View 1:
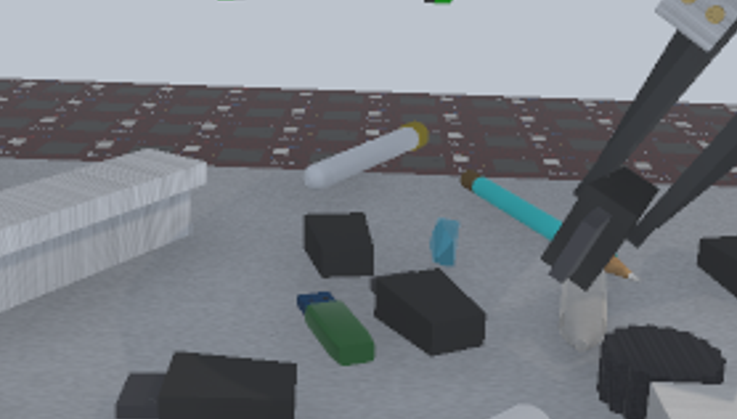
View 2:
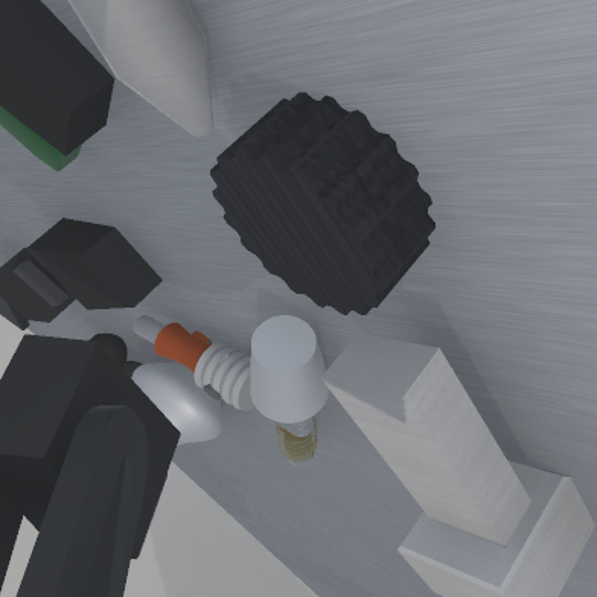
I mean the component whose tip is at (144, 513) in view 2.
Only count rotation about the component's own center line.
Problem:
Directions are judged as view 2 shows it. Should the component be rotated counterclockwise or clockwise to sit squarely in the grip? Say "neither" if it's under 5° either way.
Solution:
counterclockwise

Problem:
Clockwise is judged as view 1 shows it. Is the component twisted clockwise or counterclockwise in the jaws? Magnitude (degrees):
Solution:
counterclockwise, 7°
